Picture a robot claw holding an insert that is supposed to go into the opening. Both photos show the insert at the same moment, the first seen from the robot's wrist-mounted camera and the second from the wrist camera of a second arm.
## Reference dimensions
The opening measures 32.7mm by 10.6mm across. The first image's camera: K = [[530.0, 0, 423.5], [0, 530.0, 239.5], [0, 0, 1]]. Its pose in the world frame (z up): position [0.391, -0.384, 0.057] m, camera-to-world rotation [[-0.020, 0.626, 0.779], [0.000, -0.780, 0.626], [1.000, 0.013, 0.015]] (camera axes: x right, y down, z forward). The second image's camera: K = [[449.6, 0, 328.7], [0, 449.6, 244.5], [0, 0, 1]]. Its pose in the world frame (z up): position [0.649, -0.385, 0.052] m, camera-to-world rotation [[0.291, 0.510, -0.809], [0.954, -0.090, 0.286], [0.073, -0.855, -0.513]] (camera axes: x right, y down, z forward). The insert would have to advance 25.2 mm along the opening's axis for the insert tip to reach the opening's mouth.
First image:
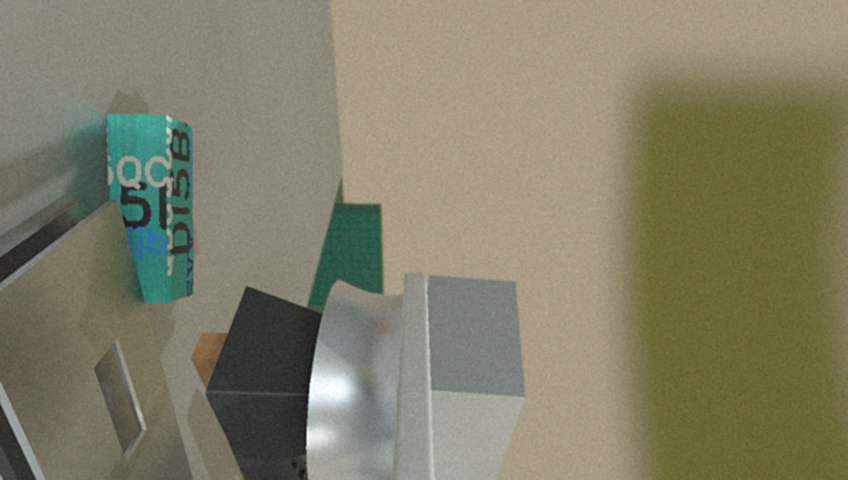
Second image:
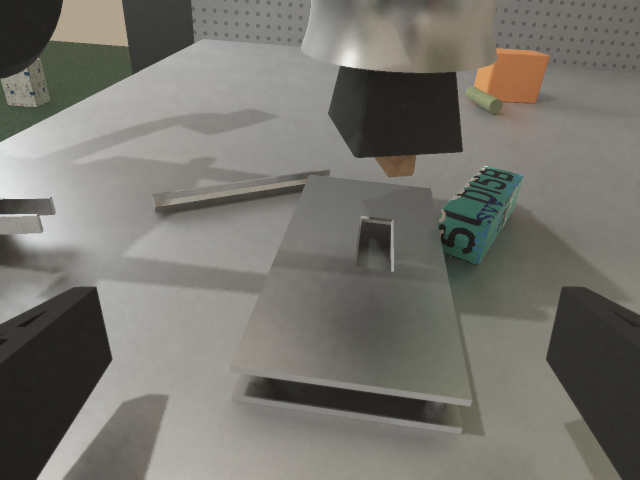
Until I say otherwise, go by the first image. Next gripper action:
Tilt the insert's tail end 4° toward the top of the picture, pivoting on its tip. Roll it 17° clockwise, as seen from its tail end. Shift the insert 6.8 mm toward the bottom of the picture and 6.5 mm further from the camera. Then push it straight in.

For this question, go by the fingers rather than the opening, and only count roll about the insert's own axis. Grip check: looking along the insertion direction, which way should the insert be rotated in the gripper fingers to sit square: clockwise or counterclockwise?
Clockwise

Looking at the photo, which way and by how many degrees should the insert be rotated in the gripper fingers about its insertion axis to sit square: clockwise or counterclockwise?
clockwise, 17°

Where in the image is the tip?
(210, 376)

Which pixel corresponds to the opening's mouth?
(122, 401)

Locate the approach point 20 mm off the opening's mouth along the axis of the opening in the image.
(196, 402)

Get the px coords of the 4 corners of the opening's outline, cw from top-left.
(117, 341), (145, 429), (127, 459), (95, 368)

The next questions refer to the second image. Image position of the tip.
(386, 158)

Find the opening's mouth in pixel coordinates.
(375, 240)

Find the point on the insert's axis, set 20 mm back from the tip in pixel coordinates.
(392, 94)

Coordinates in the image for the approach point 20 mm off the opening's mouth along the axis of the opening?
(383, 185)

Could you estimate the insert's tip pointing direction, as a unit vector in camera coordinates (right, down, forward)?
[-0.02, 0.84, 0.54]

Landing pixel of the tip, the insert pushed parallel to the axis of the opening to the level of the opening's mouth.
(376, 227)

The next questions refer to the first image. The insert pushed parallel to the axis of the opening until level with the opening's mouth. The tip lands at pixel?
(113, 375)

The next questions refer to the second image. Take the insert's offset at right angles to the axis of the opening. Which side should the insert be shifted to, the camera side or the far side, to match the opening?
The camera side, 9.4 mm.

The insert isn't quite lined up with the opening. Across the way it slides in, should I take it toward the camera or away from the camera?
toward
